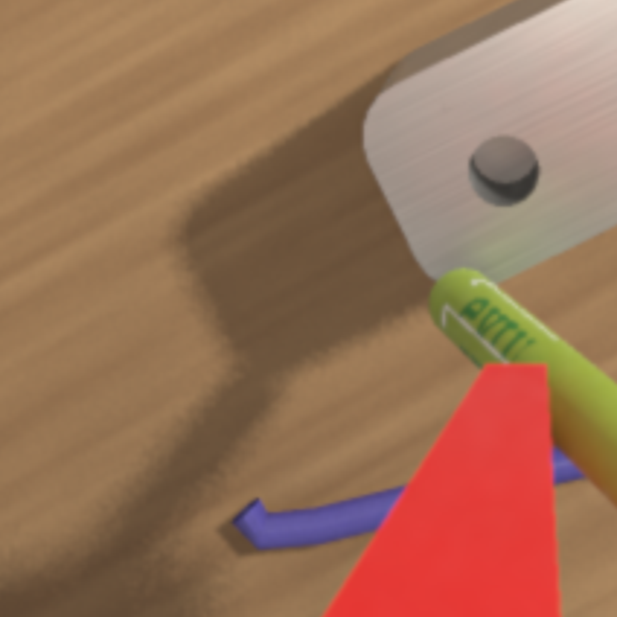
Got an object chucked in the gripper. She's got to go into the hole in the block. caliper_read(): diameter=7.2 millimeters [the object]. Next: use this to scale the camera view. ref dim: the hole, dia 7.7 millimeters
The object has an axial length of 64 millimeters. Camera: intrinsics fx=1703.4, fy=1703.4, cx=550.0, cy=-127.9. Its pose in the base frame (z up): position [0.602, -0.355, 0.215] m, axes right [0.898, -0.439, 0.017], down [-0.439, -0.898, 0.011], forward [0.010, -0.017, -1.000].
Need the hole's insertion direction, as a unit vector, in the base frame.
[0.00, 0.00, -1.00]
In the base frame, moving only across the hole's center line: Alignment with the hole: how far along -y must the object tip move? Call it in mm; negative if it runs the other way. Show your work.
Move right ≈ 4.4 mm, along [0.90, -0.44, 0.00]
Move toward the bottom of the picture ≈ -13.3 mm, along [-0.44, -0.90, 0.00]
y: 4.4 × -0.44 + -13.3 × -0.9 = 10.0 mm
Answer: -10.0
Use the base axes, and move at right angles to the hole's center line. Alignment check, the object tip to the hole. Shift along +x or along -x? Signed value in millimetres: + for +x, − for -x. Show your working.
Move right ≈ 4.4 mm, along [0.90, -0.44, 0.00]
Move toward the bottom of the picture ≈ -13.3 mm, along [-0.44, -0.90, 0.00]
x: 4.4 × 0.9 + -13.3 × -0.44 = 9.8 mm
Answer: 9.8
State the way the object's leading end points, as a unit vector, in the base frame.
[-0.27, 0.12, -0.95]
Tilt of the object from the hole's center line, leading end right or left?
left
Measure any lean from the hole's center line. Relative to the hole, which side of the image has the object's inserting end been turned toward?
Left
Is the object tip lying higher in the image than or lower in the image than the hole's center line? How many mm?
13.3 mm lower
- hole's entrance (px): (503, 171)
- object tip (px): (461, 302)
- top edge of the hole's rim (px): (503, 135)
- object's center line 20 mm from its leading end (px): (517, 353)
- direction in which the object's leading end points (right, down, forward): [-0.32, 0.00, 0.95]
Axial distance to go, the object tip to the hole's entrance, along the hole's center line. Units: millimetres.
Unclear from nearly end-on: about 0 to 14 mm. A side view would help.
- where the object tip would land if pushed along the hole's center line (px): (462, 295)
